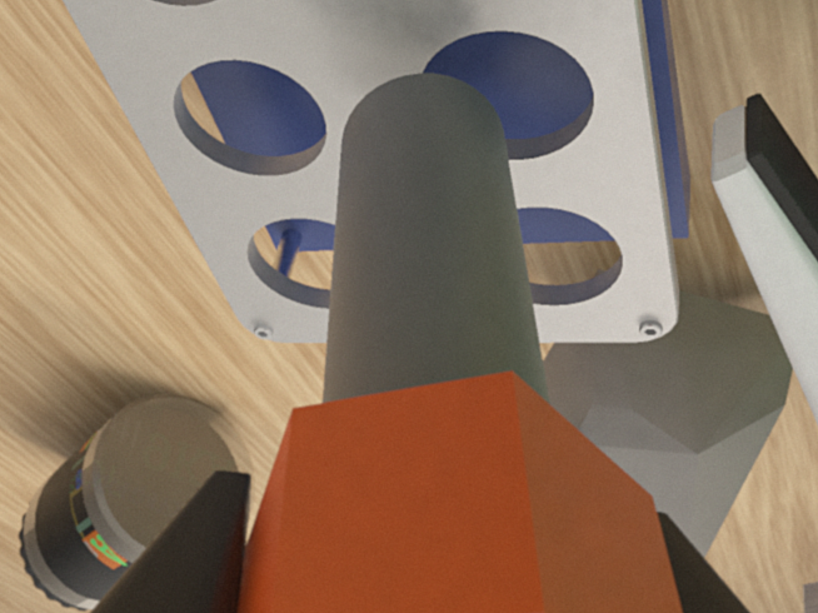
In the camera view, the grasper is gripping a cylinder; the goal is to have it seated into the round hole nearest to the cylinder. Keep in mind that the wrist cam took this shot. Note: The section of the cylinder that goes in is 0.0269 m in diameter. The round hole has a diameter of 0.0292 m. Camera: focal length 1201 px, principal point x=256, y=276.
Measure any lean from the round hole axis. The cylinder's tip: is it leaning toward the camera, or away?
away

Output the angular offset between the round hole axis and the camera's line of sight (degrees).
43

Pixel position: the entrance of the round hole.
x=504, y=99

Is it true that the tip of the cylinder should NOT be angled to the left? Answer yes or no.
yes

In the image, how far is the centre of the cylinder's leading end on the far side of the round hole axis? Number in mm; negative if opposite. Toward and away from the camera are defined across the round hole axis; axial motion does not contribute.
2.6

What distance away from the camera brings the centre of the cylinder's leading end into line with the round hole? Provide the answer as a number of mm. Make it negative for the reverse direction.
-2.6

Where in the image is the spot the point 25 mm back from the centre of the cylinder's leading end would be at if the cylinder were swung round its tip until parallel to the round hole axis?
x=396, y=263

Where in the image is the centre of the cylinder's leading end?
x=422, y=148

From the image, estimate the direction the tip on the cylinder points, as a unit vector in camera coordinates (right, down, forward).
[0.09, -0.56, 0.83]

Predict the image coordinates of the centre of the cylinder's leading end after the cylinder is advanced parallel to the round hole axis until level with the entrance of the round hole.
x=433, y=98

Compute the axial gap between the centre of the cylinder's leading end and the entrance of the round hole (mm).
12.2

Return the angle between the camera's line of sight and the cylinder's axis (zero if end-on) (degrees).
28
